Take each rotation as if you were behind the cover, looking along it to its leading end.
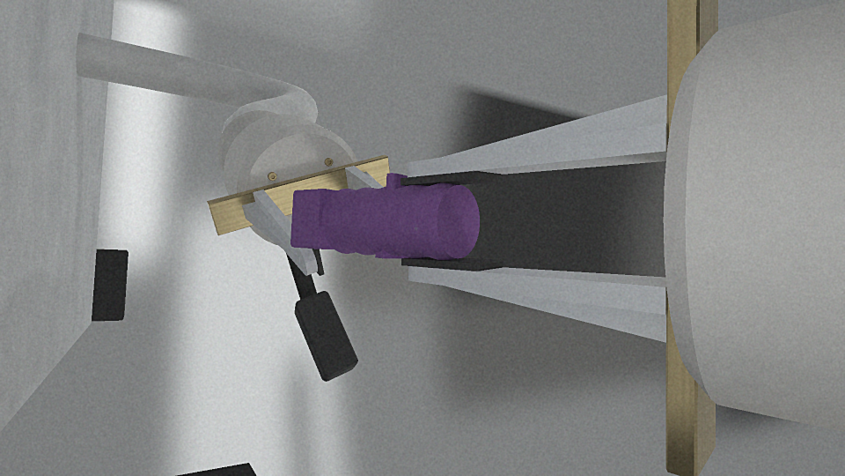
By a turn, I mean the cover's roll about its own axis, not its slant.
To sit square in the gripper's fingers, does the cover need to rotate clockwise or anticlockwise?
anticlockwise
